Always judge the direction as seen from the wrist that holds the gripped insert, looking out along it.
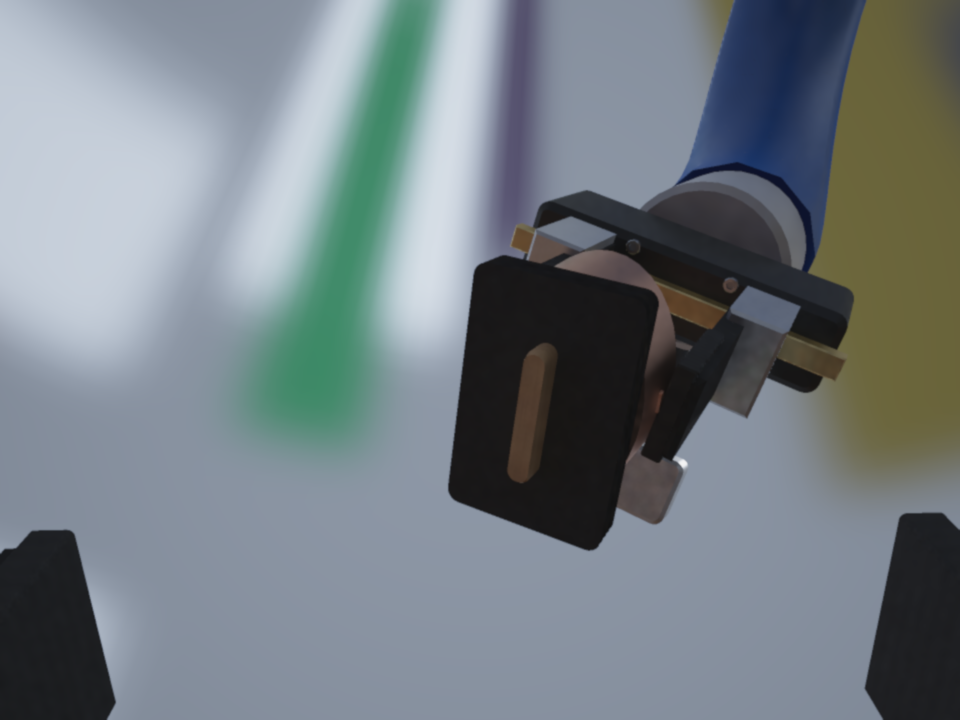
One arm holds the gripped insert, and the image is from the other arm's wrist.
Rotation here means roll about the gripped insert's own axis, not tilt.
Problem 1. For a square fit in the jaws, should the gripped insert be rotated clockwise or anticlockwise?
Anticlockwise

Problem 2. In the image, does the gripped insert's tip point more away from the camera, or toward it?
Toward

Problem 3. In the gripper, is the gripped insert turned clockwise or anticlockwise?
Clockwise
